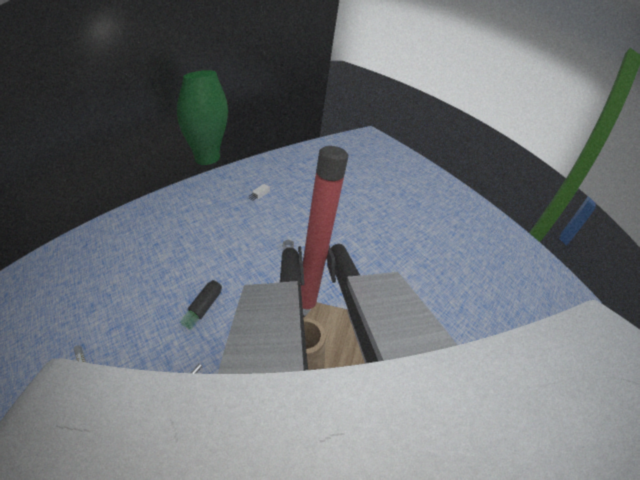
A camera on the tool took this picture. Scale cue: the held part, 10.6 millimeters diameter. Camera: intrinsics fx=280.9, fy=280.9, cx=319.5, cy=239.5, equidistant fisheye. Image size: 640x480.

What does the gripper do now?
Swing the held part's back end 9° to the left and 3° toward the viewer, pivoting on its leading end. Shift the held part 9.5 mm toward the viewer. Then slide it straight in.
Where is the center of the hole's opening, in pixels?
(305,334)
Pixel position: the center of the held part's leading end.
(304,316)
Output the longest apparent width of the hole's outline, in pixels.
31 px
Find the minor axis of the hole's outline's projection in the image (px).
27 px
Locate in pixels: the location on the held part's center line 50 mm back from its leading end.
(315,256)
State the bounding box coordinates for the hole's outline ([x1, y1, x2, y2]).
[289, 321, 320, 348]
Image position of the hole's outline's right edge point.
(320,333)
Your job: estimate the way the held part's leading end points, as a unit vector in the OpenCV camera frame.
[-0.14, 0.75, 0.65]
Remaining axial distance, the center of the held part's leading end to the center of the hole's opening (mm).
5.2 mm
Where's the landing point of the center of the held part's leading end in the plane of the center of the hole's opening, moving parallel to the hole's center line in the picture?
(304,320)
